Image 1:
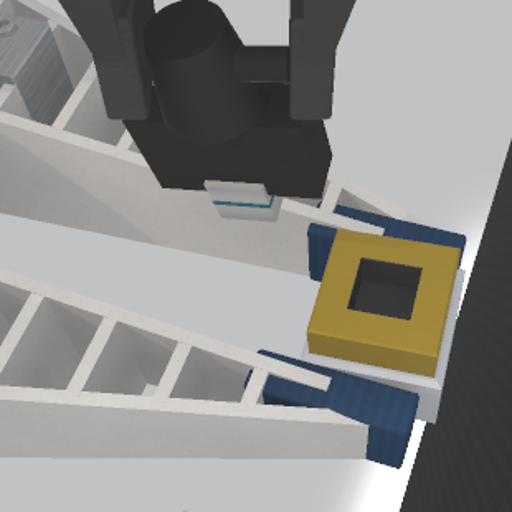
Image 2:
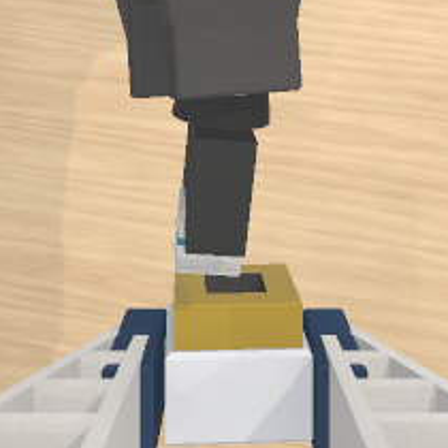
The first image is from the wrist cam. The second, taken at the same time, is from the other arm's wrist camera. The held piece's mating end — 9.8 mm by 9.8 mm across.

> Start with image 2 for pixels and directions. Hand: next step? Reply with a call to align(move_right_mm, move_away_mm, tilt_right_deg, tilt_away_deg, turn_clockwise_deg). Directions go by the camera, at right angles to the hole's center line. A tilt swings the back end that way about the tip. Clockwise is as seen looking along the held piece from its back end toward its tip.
align(4.8, 23.8, -6, 6, 1)
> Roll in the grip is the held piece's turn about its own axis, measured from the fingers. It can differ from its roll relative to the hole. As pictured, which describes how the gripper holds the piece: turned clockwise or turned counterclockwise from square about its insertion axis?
It's held turned clockwise from square.
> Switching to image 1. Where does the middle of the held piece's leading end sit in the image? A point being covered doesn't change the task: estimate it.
[256, 197]
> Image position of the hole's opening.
[385, 288]
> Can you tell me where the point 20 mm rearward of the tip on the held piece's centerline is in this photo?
[221, 117]
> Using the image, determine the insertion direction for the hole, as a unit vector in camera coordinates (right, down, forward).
[0.09, 0.48, 0.87]
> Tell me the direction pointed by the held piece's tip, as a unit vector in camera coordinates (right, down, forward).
[0.22, 0.42, 0.88]
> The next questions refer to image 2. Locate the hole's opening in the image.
[234, 282]
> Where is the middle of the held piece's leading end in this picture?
[205, 261]
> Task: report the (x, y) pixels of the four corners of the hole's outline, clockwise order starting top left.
[205, 274], [260, 272], [266, 292], [206, 293]
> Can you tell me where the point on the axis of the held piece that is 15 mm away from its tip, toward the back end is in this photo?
[215, 168]
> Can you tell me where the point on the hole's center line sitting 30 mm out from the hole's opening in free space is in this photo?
[235, 121]
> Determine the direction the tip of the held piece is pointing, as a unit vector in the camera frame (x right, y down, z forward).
[-0.10, 0.98, 0.14]
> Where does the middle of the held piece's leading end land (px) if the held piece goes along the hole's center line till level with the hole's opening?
[205, 333]
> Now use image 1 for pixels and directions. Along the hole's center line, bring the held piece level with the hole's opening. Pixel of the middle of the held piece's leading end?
[264, 237]
